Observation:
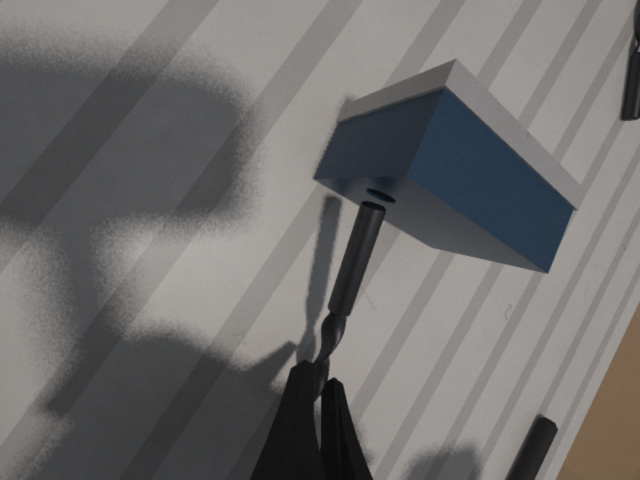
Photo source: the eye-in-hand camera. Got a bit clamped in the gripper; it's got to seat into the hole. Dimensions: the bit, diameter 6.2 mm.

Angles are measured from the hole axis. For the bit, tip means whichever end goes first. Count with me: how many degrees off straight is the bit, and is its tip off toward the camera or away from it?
20 degrees, toward the camera.
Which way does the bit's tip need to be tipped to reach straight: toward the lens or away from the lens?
Away from the lens, by 20°.
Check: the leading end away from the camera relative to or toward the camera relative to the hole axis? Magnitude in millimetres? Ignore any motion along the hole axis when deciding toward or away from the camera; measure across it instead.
Toward, 0.7 mm
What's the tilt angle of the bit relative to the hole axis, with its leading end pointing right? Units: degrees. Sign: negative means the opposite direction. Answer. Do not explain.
-5
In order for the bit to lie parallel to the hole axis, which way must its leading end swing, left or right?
Right
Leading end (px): (374, 204)
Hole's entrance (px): (380, 196)
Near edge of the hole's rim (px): (382, 192)
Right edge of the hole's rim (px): (394, 202)
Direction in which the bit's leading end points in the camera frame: [0.27, -0.92, -0.27]
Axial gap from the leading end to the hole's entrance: 2.5 mm
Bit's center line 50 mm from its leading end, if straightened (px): (285, 407)
